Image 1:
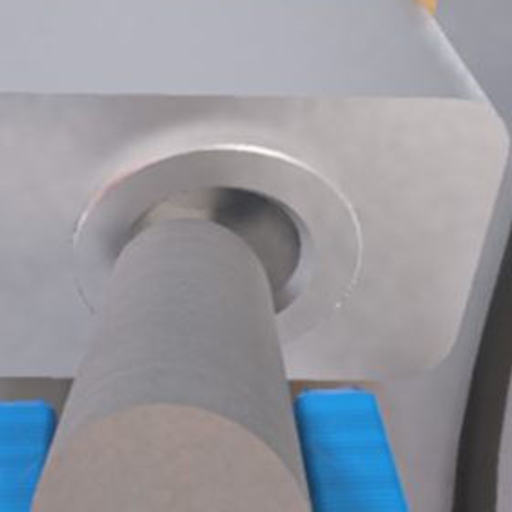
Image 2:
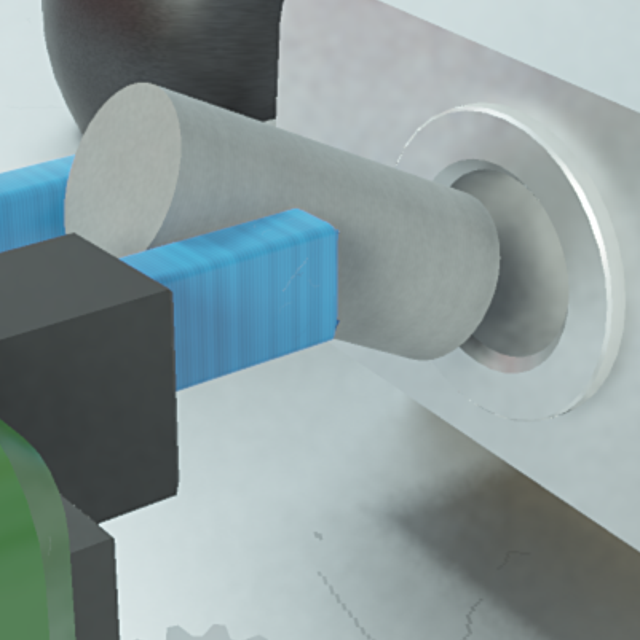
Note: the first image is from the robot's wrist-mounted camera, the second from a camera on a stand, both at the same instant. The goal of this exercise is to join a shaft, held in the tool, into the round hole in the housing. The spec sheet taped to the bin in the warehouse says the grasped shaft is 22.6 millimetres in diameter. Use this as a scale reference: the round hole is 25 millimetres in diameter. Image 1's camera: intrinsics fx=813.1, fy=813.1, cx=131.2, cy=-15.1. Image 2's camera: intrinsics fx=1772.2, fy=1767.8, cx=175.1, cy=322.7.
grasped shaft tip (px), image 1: [188, 299]
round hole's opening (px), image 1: [216, 262]
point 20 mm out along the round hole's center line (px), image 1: [231, 386]
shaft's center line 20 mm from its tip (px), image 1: [183, 367]
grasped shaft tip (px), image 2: [434, 274]
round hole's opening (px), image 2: [488, 267]
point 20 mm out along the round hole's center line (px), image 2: [367, 306]
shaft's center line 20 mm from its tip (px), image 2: [318, 239]
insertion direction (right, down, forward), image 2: [0.83, -0.26, 0.49]
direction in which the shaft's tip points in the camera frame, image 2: [0.80, 0.20, 0.57]
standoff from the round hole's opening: 5.3 mm
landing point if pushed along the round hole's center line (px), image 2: [465, 265]
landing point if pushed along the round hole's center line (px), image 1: [186, 269]
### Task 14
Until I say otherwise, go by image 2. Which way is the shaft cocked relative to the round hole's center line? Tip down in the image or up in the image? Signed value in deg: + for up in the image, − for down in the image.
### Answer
-25
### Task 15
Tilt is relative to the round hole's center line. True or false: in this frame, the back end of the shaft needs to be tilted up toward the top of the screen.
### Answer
False
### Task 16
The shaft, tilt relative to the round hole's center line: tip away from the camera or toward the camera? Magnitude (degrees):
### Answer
11° away
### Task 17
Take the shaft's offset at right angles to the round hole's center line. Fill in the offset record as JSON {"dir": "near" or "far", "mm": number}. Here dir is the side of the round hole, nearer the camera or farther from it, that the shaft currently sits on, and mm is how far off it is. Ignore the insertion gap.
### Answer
{"dir": "far", "mm": 4.3}
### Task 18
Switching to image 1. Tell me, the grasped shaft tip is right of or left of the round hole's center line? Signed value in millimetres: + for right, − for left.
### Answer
-4.4
